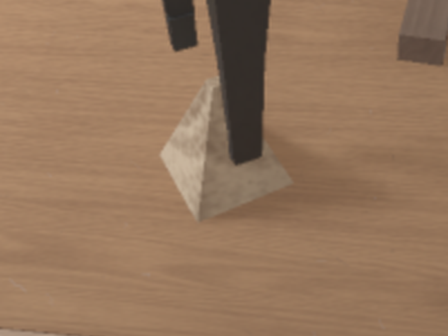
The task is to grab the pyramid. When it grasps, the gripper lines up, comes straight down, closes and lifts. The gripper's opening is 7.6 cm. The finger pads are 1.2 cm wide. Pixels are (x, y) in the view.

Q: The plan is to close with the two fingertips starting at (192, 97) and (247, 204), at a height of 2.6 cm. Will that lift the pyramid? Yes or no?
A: Yes
